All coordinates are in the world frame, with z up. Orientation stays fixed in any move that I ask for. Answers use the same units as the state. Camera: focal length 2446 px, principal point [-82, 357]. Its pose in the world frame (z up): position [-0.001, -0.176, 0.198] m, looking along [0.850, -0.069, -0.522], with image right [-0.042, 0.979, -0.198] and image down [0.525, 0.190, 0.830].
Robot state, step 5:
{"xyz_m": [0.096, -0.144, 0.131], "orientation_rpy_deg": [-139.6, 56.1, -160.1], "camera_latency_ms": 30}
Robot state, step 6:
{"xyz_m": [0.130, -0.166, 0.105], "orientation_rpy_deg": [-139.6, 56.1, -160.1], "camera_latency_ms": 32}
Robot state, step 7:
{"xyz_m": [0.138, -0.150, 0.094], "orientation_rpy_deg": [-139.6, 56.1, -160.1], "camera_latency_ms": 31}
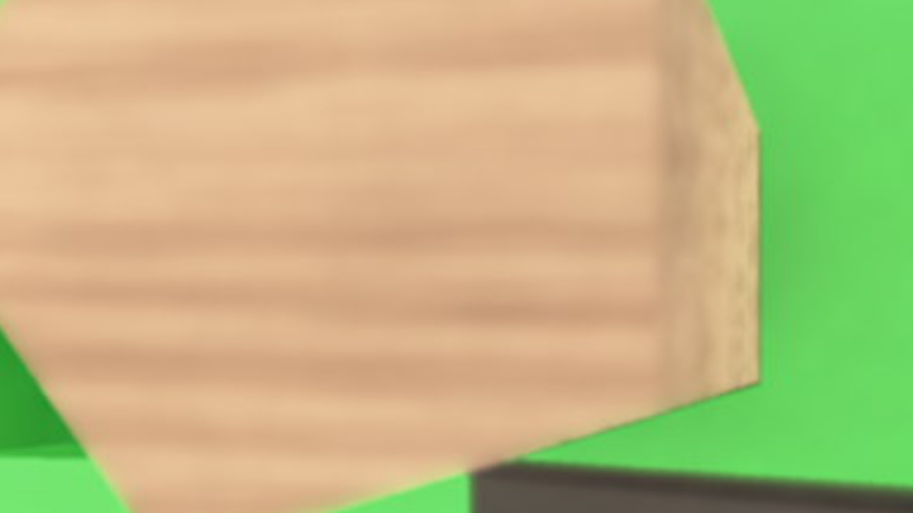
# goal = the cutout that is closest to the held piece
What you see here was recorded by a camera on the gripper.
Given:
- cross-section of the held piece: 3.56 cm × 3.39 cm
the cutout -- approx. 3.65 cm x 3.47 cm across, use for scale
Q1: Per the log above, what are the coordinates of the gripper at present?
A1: [0.138, -0.150, 0.094]
